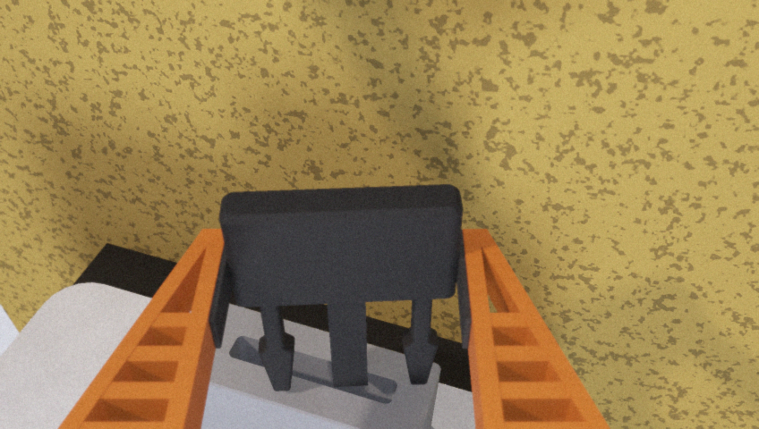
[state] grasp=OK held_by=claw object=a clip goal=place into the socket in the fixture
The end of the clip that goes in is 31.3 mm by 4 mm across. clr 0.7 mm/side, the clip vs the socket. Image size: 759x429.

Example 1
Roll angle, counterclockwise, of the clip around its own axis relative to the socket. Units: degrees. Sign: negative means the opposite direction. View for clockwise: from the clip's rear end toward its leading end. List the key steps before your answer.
Across its leading end, its midline runs from x=273, y=382 to x=426, y=375
Matched to the socket, that would run from x=279, y=359 to x=424, y=398
So it's rolled about 21° counterclockwise
=> 21
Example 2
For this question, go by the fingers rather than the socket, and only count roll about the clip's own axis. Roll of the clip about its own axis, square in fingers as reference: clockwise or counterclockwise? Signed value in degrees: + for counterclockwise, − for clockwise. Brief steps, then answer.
Across its leading end, its midline runs from x=273, y=382 to x=426, y=375
Square in the fingers, that would run from x=274, y=378 to x=426, y=378
So it's rolled about 3° counterclockwise
=> 3
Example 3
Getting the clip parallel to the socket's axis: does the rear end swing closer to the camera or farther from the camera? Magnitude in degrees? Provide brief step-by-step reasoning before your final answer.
If it were straight, the clip would be seen about 34° from end-on
It's seen about 35° from end-on
Its rear end leans 35 - 34 = 1° farther from the camera, so its leading end points closer to the camera
=> closer, 1°
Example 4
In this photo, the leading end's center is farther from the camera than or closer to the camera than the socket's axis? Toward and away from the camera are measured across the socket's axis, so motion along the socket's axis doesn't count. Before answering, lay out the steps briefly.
Leading end at x=350, y=378, socket at x=312, y=368
Gap along the axis ≈ 2.3 mm
Pushed straight in, it lands at x=350, y=385
Its miss has a component of 17.6 px closer to the camera
Scale that way ≈ 4.47 px/mm
Offset = 17.6 / 4.47 = 3.9 mm
=> closer
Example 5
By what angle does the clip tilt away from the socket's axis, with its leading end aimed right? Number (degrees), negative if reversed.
3
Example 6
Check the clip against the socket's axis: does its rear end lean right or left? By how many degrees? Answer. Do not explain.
left, 3°
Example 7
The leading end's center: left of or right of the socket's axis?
right
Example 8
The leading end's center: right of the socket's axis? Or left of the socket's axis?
right
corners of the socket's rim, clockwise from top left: x=239, y=334, x=399, y=381, x=390, y=405, x=226, y=355
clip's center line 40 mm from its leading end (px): x=342, y=222
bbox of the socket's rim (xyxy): [226, 334, 399, 405]
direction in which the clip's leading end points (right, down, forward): [0.00, 0.72, 0.69]
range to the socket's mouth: 15.3 cm
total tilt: 3°
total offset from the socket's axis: 8.2 mm
